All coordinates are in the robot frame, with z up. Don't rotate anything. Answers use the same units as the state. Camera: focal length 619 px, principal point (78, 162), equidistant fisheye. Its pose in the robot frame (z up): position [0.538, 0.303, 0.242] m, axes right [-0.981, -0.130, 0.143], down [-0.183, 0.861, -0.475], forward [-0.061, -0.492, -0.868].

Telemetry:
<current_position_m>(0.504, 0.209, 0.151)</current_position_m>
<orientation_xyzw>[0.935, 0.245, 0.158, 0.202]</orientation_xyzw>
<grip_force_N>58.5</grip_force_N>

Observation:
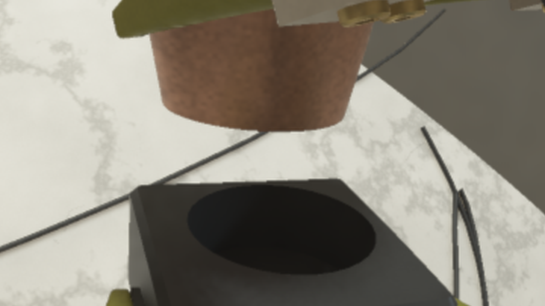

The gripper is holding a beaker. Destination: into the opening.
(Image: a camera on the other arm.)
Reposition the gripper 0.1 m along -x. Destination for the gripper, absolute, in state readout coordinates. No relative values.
(0.404, 0.209, 0.151)
